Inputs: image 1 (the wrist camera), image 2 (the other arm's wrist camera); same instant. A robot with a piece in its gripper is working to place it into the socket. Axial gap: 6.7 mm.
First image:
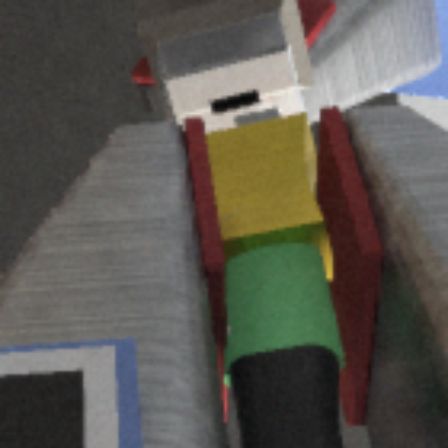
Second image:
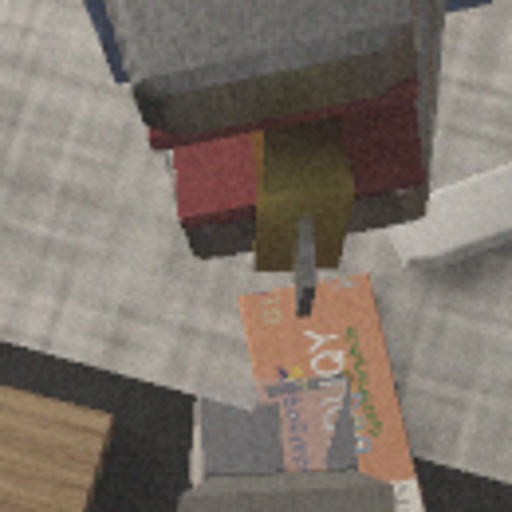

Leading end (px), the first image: (257, 115)
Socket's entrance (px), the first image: (234, 102)
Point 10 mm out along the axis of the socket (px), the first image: (246, 172)
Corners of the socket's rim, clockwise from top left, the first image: (209, 101), (256, 90), (259, 102), (213, 114)
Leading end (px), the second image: (306, 302)
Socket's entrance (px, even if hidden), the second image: (264, 418)
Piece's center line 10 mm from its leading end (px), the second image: (297, 165)
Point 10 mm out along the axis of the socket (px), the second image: (252, 274)
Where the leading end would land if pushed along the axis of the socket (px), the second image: (316, 402)
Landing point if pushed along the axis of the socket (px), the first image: (248, 70)
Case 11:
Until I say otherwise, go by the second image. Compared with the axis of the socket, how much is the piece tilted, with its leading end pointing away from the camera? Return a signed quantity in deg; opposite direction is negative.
-3
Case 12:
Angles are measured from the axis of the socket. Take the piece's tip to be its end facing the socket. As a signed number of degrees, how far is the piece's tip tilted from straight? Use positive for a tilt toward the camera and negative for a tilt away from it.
+3°
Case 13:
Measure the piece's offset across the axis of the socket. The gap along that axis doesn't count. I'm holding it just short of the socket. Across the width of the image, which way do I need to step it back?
To the left.
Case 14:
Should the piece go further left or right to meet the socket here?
left
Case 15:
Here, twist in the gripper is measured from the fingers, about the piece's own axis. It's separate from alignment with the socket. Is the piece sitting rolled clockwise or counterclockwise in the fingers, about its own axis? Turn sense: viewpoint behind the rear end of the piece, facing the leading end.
Counterclockwise
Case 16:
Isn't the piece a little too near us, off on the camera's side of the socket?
Yes
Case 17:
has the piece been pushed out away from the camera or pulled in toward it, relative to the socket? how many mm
pulled in toward the camera, 1.5 mm
